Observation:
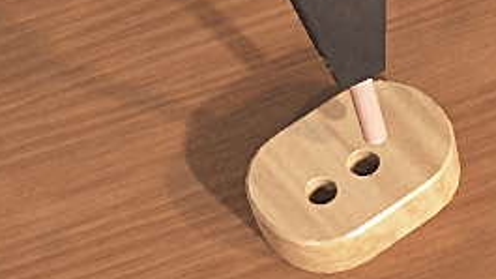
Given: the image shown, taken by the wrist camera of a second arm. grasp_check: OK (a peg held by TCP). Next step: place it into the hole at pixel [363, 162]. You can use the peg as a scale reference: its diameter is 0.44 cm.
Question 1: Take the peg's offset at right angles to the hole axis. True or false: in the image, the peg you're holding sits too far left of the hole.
False

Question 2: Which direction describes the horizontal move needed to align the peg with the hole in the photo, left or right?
Left

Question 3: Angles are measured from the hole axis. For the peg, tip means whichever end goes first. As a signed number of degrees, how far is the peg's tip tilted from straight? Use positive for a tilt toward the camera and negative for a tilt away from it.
+3°

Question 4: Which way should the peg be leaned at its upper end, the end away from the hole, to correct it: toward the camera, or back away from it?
Toward the camera

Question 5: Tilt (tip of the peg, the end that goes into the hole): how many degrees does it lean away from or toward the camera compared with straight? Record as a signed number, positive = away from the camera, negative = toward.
-3°

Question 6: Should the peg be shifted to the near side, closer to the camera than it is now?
Yes

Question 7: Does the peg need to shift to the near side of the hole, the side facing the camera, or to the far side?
near

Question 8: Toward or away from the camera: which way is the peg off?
Away from the camera
